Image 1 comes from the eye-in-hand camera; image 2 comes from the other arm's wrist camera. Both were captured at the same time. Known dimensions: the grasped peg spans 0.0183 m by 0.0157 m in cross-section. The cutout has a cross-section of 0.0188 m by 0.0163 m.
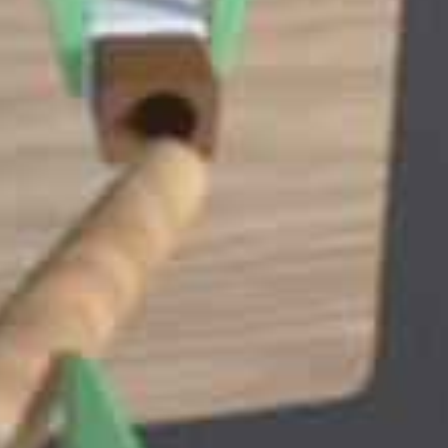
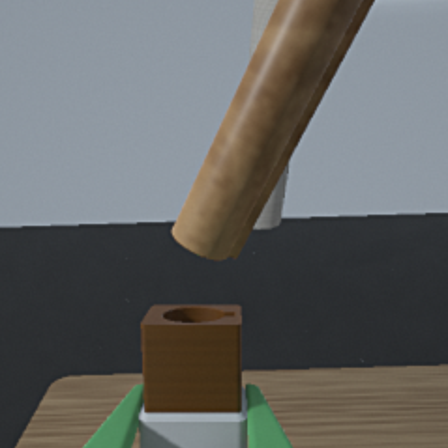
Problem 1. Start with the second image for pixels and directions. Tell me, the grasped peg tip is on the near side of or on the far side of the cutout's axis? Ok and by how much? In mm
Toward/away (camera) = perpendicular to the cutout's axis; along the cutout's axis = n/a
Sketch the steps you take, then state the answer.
The second image: leading end at (199, 244), cutout at (193, 314)
The first image: leading end at (168, 177), cutout at (161, 124)
Let g be the gap along the axis, d the offset away from the second image's camera, and s the offset to the right in the second image
s ≈ 1.7 mm
In the second image it looks 17.9 mm out along the axis: 0.97 g + 0.25 d = 17.9
In the first image it looks 10.3 mm out along the axis: 0.56 g + 0.81 d - 0.2 s = 10.3
Solving: g = 18.3 mm, d = 0.5 mm
Answer: 0.5 mm to the far side

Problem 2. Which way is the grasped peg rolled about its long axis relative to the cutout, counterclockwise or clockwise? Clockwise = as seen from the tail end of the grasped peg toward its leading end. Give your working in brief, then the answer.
Across its leading end, its midline runs from (166, 233) to (230, 254)
Matched to the cutout, that would run from (167, 228) to (231, 259)
So it's rolled about 20° counterclockwise
Answer: counterclockwise

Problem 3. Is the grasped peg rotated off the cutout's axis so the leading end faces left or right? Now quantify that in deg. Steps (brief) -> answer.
Leading end at (199, 244)
50 mm back along its center line: (295, 49)
If it were straight, that would be at (196, 32)
The difference has a component of 93.6 px right
At about 4.41 px/mm, that's 93.6 / 4.41 = 21.2 mm
Its tail end leans asin(21.2 / 50) = 25° that way, so its leading end points left
Answer: 25 degrees left

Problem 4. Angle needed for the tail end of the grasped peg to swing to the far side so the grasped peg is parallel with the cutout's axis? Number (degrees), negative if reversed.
15

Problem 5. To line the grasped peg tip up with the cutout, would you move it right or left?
left

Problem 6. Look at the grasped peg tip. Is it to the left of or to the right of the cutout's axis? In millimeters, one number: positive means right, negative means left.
1.7
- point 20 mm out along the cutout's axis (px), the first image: (178, 178)
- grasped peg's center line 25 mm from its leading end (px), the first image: (130, 227)
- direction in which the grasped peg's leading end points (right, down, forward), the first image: [0.34, -0.34, 0.88]
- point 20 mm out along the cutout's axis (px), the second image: (192, 238)
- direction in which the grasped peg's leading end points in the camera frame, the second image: [-0.44, 0.81, 0.39]
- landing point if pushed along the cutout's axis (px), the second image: (200, 313)
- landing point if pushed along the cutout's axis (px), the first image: (152, 128)

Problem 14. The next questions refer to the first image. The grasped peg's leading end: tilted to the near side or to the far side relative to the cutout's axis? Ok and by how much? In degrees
21 degrees to the far side

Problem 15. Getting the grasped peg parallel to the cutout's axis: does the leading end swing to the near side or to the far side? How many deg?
21 degrees to the near side
